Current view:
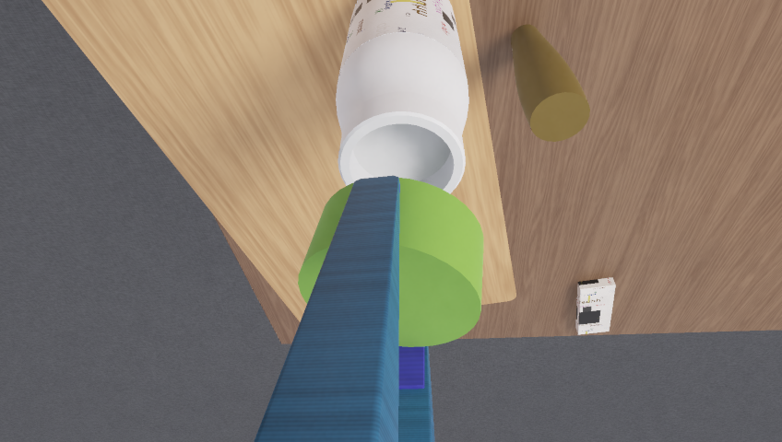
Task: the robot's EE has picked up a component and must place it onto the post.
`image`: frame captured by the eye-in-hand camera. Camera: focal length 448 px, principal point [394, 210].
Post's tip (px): [401, 167]
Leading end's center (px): [400, 237]
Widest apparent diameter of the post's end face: 122 px
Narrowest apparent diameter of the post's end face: 95 px
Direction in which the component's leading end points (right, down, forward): [0.17, -0.71, 0.68]
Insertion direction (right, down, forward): [0.02, -0.70, 0.71]
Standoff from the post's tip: 38 mm
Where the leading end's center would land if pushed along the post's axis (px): [401, 168]
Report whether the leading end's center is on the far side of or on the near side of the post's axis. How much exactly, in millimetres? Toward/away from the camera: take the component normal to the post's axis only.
0 mm
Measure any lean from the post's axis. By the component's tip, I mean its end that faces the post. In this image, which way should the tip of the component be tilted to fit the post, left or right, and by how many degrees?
Left, 9 degrees
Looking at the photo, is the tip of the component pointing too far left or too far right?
It's pointing too far right.
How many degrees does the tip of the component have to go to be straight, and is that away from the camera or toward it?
2°, away from the camera
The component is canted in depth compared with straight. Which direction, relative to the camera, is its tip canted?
Toward the camera
